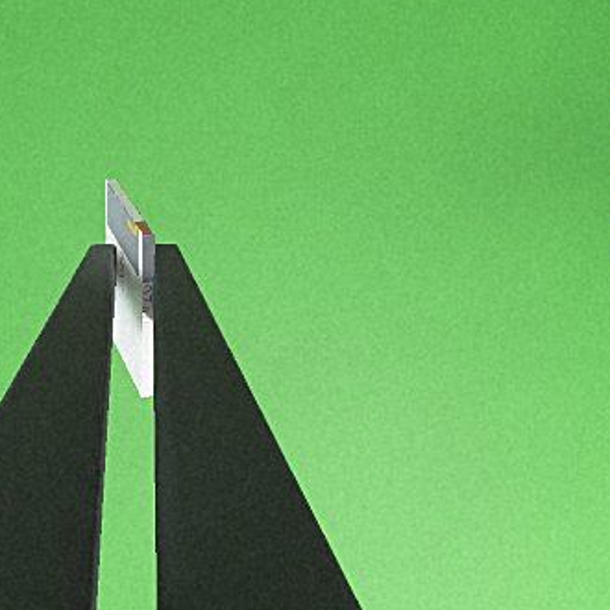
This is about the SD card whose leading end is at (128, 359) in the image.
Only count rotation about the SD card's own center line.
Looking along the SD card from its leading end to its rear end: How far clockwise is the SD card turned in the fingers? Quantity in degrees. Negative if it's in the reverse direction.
17
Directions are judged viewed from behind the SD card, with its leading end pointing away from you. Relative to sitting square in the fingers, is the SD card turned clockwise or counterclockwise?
counterclockwise
